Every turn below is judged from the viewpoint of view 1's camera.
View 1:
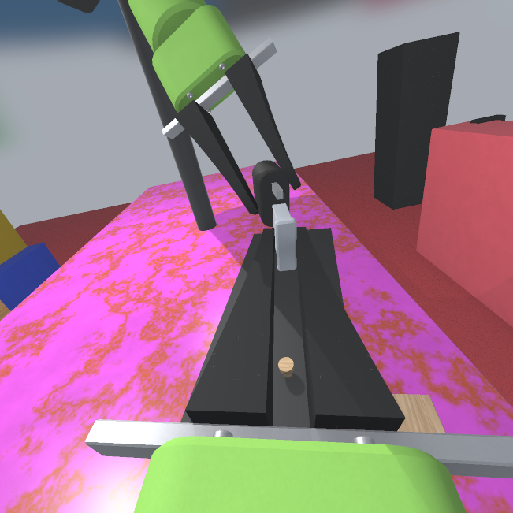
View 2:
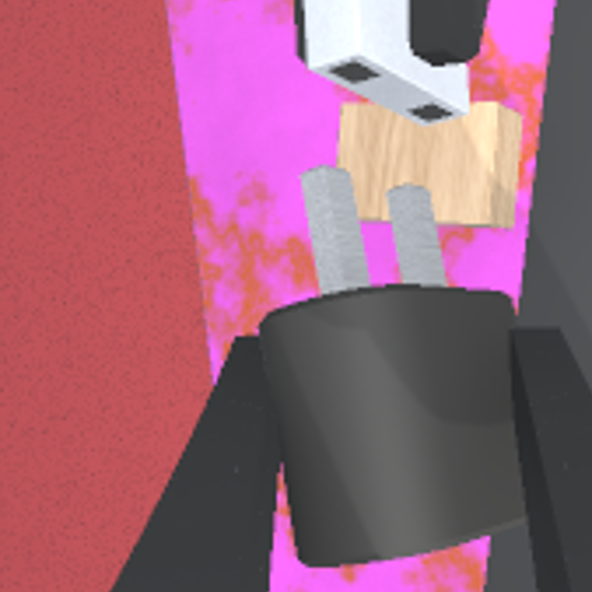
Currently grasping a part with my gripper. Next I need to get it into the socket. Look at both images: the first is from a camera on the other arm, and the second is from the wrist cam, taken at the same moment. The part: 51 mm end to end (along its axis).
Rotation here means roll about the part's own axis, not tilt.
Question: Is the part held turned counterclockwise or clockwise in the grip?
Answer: Clockwise

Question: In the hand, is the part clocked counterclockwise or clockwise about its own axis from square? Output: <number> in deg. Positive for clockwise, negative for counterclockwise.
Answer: +31
